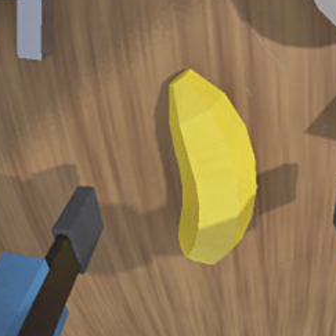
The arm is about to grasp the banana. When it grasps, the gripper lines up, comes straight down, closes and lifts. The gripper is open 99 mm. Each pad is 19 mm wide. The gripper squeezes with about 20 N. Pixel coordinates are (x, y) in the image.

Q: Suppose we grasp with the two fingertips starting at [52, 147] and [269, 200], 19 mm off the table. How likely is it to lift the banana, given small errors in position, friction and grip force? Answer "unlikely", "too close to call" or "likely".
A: too close to call
